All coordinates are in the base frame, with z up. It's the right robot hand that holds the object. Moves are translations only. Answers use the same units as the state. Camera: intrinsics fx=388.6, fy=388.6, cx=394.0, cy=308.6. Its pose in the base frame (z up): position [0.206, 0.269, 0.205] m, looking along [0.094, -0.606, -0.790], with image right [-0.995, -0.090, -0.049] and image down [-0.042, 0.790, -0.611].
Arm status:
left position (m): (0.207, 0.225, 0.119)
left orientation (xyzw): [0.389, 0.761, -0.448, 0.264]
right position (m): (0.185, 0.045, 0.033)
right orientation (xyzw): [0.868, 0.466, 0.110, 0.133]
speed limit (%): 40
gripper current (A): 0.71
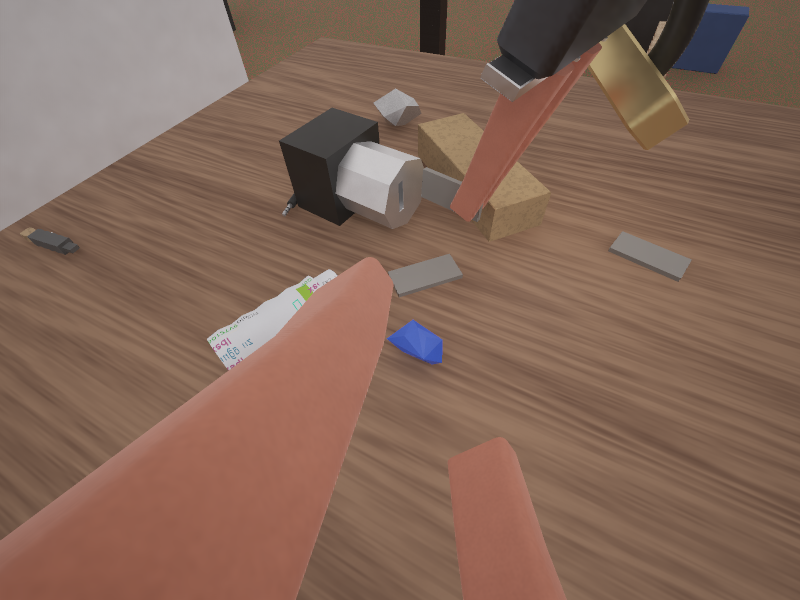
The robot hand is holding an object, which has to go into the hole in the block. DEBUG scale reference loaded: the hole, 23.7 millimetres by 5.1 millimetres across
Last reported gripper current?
0.71 A
